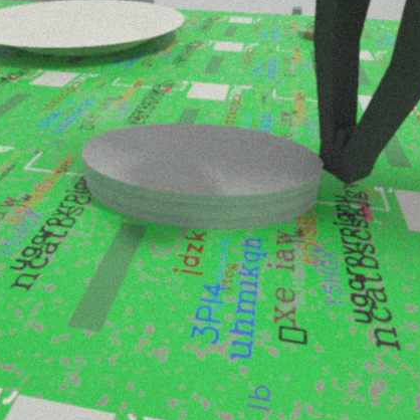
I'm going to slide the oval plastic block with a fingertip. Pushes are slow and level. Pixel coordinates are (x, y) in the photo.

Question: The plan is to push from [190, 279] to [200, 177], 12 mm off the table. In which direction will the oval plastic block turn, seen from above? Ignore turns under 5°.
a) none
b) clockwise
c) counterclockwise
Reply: a
